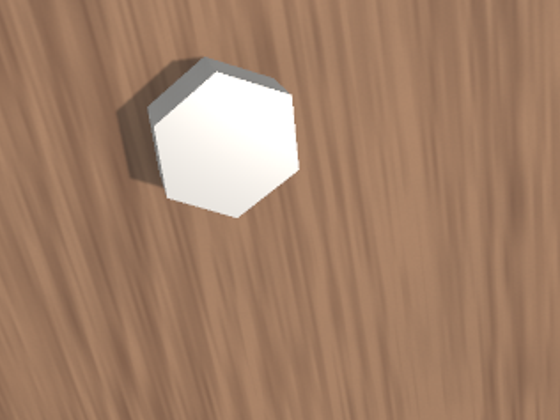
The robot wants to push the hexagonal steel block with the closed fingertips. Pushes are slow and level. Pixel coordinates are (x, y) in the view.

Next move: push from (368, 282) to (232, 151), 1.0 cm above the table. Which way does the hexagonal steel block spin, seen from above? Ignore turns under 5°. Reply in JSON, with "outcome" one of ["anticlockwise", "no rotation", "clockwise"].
{"outcome": "no rotation"}
